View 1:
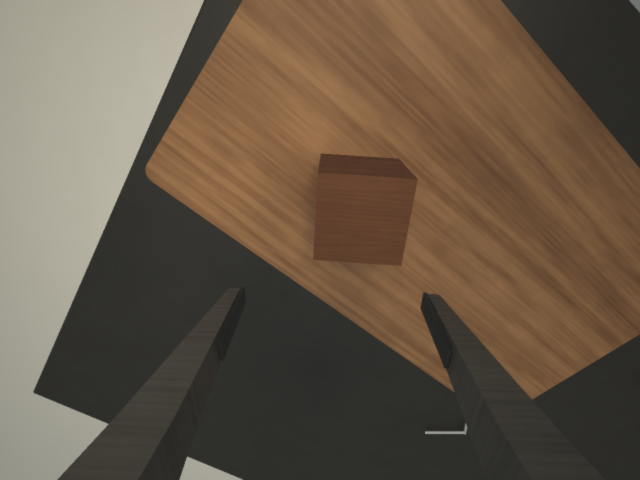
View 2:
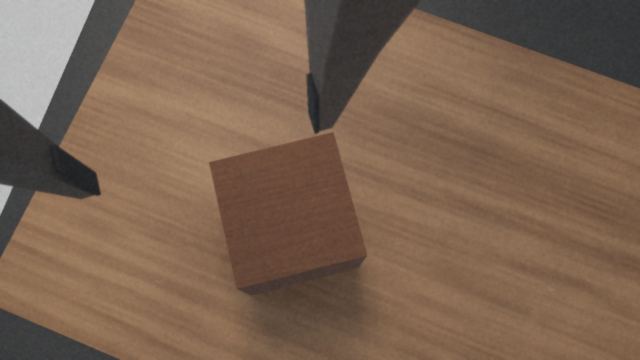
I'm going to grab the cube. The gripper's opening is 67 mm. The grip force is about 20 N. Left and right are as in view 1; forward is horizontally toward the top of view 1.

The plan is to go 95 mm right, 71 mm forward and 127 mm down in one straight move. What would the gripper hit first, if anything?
Nothing
